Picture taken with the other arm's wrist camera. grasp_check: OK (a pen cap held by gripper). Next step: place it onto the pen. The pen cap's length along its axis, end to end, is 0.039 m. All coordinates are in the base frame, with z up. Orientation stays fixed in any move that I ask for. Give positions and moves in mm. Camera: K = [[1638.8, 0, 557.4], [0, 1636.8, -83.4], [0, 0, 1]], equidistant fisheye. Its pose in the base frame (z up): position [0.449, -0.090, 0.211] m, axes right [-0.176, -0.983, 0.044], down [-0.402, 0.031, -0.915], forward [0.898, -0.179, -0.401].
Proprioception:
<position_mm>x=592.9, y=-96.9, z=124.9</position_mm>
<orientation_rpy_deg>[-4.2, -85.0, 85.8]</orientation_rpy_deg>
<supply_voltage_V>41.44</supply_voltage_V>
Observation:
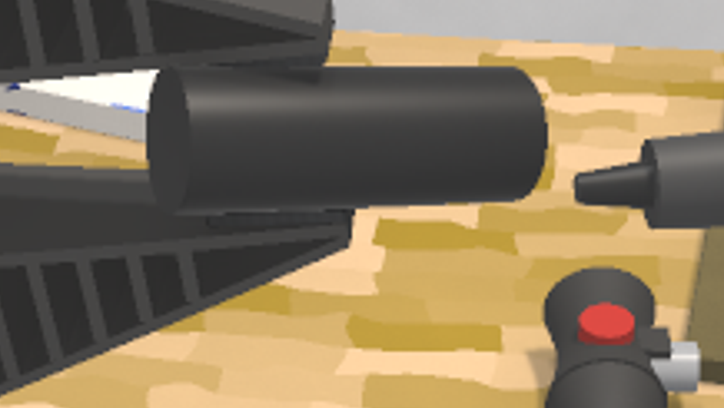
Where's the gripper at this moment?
x=592.9, y=-96.9, z=124.9
